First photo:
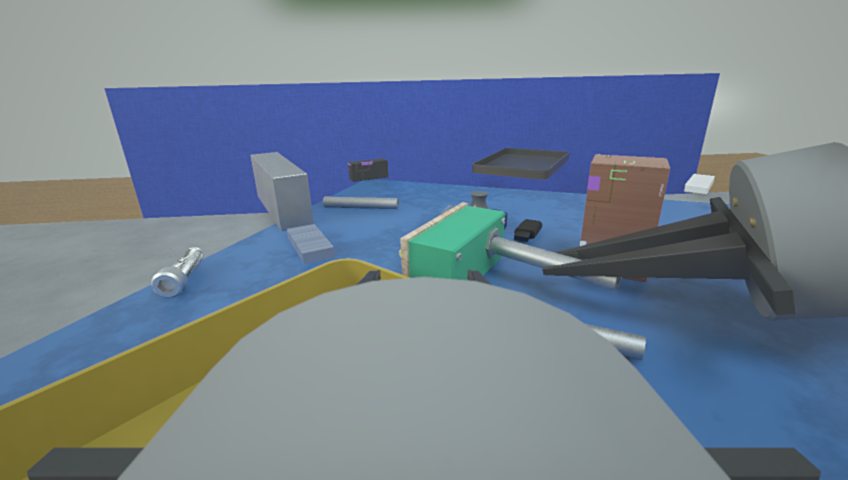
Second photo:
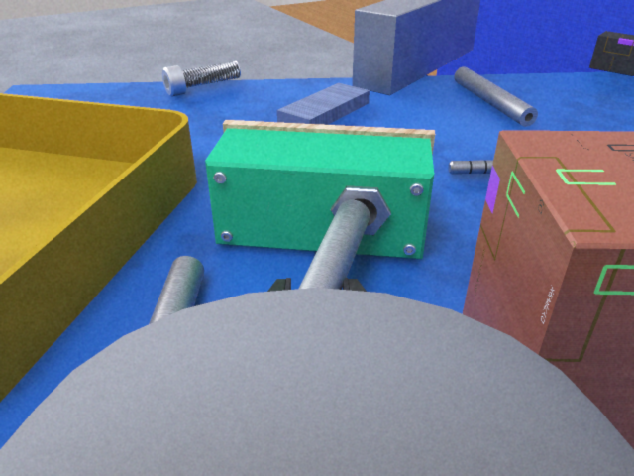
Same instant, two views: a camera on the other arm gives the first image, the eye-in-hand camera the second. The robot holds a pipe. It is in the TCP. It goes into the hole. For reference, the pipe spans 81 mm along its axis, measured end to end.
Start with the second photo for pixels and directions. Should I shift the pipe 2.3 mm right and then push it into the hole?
Not yet. Swing the pipe's rear end 9 degrees right, pivoting on its tip. Then make that move, and push it straight in.

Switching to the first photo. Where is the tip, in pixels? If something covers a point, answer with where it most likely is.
(494, 244)

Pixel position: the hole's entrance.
(494, 243)

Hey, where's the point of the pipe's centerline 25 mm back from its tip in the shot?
(527, 254)

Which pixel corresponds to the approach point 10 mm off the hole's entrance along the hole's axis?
(508, 246)

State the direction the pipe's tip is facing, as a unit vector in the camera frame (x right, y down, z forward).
[-0.76, -0.25, 0.61]

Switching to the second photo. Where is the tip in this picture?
(353, 214)

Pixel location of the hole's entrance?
(360, 213)

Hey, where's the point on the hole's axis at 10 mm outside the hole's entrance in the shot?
(358, 228)

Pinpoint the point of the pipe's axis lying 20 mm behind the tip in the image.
(339, 245)

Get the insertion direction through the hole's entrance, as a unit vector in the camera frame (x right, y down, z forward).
[0.13, -0.56, 0.82]

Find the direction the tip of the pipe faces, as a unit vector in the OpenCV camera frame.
[0.28, -0.55, 0.78]

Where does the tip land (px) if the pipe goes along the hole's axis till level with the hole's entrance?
(354, 212)

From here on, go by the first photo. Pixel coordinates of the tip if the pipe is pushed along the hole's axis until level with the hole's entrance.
(493, 244)
